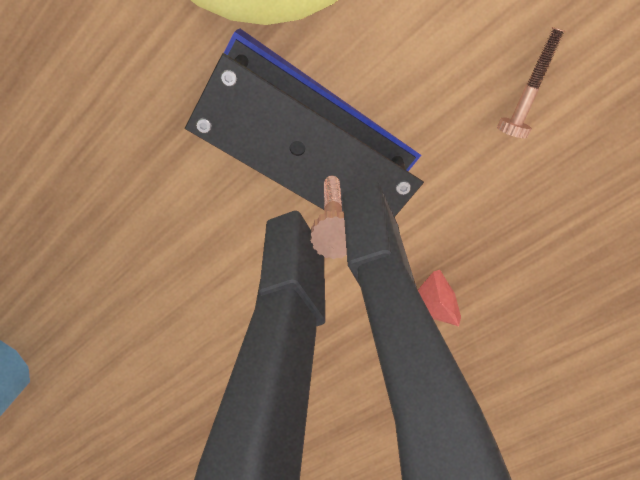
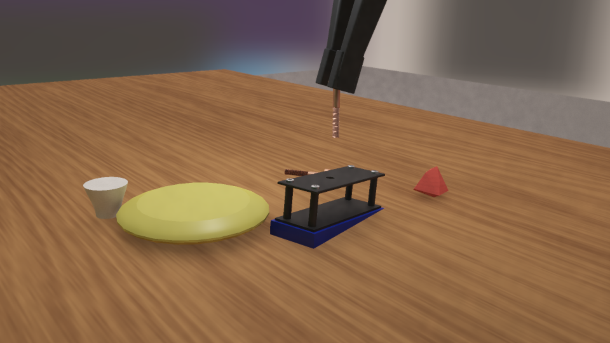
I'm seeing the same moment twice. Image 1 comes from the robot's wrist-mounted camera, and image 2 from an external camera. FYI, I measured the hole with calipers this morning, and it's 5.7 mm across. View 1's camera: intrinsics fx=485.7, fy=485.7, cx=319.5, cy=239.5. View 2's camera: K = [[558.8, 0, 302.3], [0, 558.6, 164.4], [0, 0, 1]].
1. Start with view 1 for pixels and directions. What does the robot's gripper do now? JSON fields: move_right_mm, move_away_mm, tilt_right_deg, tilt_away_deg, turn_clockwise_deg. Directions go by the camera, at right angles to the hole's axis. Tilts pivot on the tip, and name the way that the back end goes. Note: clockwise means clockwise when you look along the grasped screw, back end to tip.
{"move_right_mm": -13.0, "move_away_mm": 0.4, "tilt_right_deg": -1, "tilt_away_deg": 5, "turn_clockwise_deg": 0}
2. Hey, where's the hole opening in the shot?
[297, 148]
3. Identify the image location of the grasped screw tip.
[331, 182]
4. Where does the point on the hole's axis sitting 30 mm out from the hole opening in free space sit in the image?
[289, 185]
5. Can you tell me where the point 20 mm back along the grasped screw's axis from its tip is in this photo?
[333, 208]
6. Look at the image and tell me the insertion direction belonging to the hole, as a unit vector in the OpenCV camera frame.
[0.04, -0.54, 0.84]
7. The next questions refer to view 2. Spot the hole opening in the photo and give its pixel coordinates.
[330, 177]
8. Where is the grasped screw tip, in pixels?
[335, 137]
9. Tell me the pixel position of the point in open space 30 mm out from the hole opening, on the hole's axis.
[334, 133]
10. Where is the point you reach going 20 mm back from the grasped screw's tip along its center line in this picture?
[336, 107]
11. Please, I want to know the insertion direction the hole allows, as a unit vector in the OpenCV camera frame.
[-0.08, 0.98, 0.20]
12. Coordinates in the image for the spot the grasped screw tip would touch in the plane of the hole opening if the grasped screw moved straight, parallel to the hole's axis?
[332, 173]
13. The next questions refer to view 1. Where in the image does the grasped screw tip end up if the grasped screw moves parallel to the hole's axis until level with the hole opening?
[333, 152]
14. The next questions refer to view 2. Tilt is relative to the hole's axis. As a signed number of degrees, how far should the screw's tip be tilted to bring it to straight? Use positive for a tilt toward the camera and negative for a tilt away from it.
-2°
